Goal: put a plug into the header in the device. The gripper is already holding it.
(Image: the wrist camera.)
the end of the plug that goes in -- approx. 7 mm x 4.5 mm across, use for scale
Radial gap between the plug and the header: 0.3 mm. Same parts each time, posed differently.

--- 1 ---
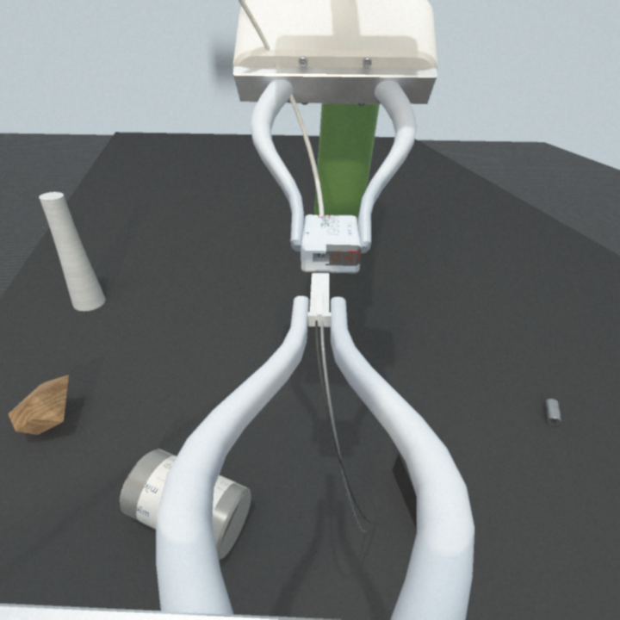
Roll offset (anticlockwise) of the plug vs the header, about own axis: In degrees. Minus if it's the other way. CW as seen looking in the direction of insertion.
0

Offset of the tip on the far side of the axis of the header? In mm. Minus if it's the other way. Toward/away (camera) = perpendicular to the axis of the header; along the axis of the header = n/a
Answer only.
0.3
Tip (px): (320, 277)
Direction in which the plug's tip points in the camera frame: [0.04, -0.62, 0.78]
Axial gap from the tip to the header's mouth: 15.5 mm

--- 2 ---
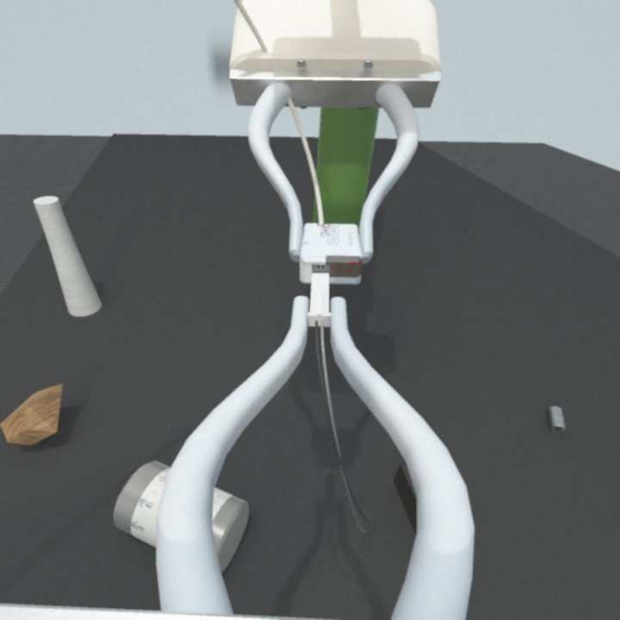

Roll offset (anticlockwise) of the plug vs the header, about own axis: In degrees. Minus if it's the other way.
0

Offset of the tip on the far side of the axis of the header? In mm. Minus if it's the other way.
0.0
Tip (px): (320, 277)
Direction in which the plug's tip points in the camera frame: [0.04, -0.62, 0.78]
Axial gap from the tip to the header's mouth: 6.2 mm

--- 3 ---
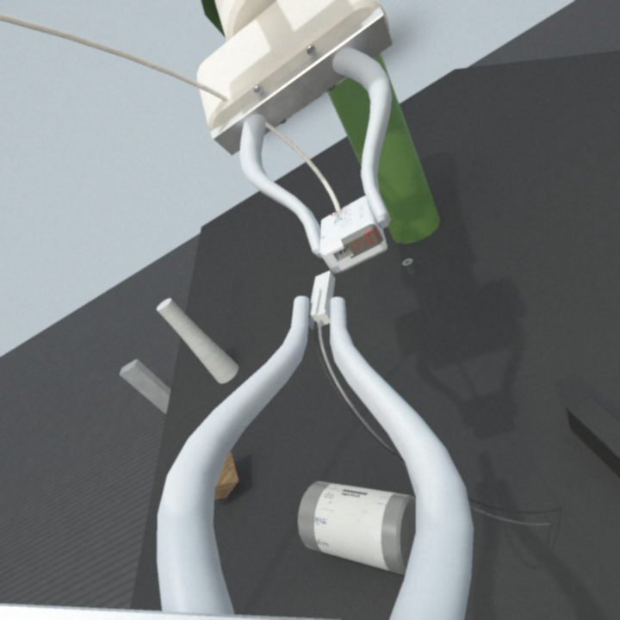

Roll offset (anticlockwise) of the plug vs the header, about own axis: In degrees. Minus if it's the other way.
-1

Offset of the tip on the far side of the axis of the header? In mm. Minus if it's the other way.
3.8
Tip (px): (325, 277)
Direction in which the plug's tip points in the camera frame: [0.13, -0.62, 0.77]
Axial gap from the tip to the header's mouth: 12.0 mm

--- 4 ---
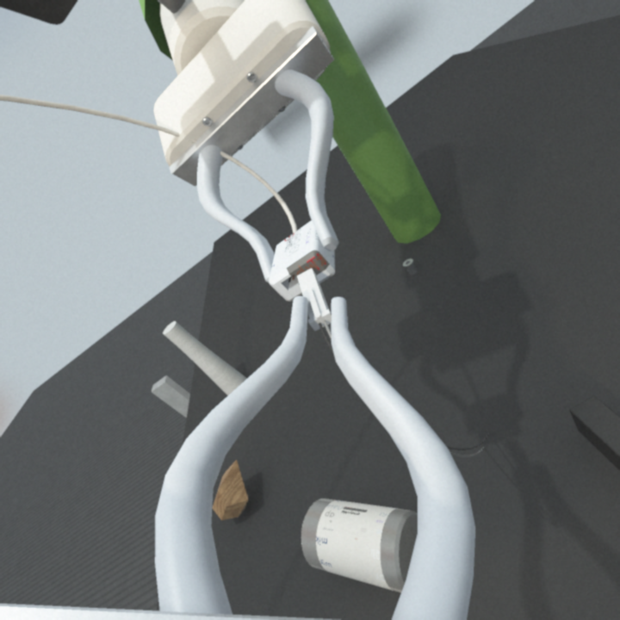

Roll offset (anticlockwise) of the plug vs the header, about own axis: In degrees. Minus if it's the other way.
-11

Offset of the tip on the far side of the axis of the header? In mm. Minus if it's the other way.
-6.1
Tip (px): (306, 275)
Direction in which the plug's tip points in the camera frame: [-0.20, -0.66, 0.72]
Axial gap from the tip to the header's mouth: 2.1 mm
